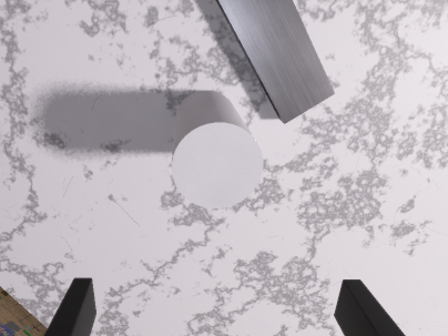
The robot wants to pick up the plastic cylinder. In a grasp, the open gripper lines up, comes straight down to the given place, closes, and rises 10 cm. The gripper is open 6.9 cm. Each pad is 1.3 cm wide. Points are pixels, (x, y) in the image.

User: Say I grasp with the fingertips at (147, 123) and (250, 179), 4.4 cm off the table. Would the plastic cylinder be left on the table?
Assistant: No
